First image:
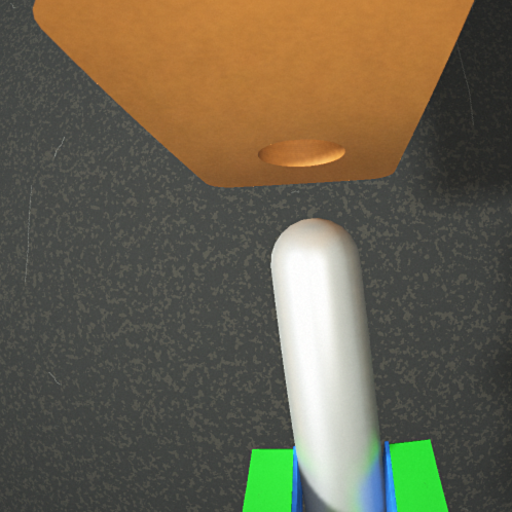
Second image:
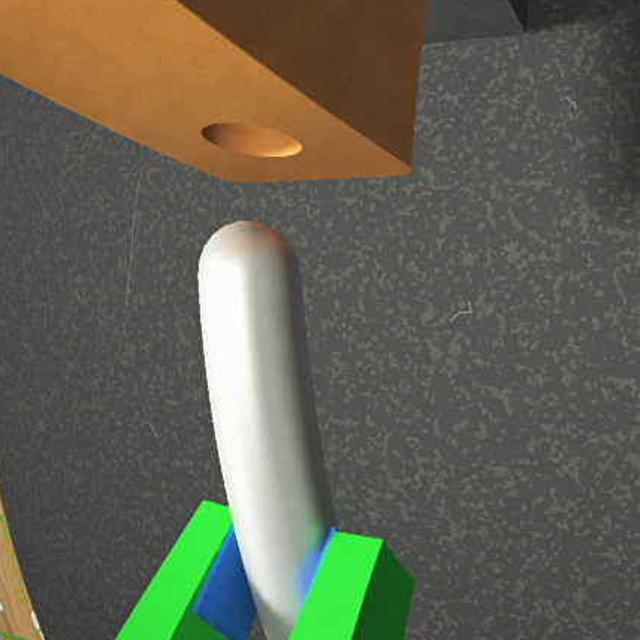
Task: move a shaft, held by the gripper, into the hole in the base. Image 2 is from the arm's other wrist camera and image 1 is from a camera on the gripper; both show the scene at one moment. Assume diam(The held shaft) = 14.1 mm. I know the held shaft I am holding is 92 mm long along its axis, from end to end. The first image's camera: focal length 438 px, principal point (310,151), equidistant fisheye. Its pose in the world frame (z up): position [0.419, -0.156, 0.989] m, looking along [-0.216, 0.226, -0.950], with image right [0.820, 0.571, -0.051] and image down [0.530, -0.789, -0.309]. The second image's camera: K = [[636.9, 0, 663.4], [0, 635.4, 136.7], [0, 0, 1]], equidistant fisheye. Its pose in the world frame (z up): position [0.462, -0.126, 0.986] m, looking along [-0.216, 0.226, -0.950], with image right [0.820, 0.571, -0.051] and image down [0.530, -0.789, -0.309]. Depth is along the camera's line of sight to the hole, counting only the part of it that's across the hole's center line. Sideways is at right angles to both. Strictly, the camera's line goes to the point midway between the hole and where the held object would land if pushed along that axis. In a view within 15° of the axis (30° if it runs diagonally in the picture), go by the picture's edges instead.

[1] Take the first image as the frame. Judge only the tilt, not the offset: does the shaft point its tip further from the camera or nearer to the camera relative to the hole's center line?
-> Nearer
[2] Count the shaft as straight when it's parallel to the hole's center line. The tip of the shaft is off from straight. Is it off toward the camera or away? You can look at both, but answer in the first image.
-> toward
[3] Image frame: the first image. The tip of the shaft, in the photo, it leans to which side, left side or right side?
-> left
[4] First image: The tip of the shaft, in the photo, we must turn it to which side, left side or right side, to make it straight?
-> right
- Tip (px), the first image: (310,219)
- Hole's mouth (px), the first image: (301,154)
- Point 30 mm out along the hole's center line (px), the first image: (310,340)
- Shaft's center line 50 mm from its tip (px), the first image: (345,497)
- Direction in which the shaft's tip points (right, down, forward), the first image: [-0.12, -0.97, 0.20]
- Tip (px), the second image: (247,221)
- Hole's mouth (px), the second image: (251,141)
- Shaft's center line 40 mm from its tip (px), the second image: (285,525)
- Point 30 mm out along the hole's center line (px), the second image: (235,371)
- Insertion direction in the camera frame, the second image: [-0.05, -0.95, 0.31]
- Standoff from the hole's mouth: 11 mm
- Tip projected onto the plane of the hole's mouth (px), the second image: (257,141)
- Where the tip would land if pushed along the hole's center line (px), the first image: (307,154)
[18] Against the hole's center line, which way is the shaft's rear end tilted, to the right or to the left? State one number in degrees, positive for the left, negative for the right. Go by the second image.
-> -7
